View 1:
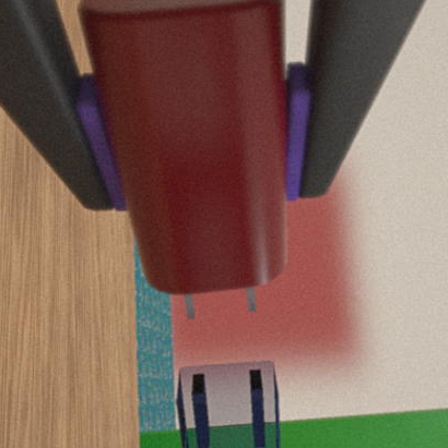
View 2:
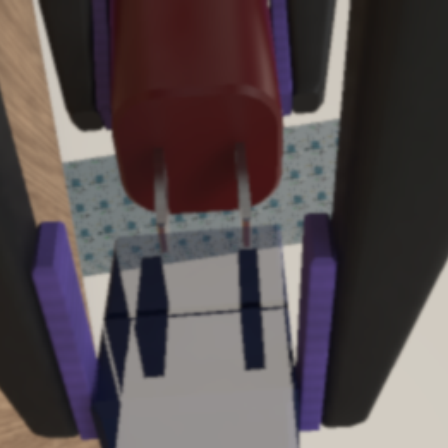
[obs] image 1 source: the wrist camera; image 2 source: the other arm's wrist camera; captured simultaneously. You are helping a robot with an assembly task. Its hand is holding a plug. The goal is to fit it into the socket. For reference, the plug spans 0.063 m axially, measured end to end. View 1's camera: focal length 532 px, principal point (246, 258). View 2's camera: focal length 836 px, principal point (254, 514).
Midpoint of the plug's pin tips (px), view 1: (221, 305)
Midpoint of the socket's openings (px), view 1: (227, 381)
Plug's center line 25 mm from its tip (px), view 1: (209, 211)
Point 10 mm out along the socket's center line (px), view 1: (224, 342)
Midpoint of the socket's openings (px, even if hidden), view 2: (202, 277)
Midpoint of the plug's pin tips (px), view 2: (205, 237)
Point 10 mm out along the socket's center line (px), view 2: (203, 238)
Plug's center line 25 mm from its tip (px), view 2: (197, 118)
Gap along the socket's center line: 16.9 mm
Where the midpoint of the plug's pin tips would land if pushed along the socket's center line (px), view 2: (204, 300)
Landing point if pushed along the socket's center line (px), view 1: (226, 371)
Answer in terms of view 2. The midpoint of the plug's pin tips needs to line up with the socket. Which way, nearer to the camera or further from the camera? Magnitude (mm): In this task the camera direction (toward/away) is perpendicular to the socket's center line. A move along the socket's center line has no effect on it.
Nearer, 3.7 mm
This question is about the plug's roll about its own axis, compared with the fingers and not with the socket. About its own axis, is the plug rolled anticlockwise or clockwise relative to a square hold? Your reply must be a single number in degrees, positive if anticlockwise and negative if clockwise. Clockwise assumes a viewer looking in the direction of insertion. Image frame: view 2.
3
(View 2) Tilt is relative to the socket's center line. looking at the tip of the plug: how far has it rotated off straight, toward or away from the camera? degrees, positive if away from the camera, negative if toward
+18°
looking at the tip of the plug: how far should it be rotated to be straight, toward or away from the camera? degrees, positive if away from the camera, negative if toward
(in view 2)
-18°
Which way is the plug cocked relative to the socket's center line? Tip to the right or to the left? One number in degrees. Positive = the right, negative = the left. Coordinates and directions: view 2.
4
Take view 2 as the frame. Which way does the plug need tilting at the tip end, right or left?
Left
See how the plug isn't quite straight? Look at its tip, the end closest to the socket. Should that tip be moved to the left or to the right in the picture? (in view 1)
Left
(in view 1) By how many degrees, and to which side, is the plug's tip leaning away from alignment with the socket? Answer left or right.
2 degrees, right
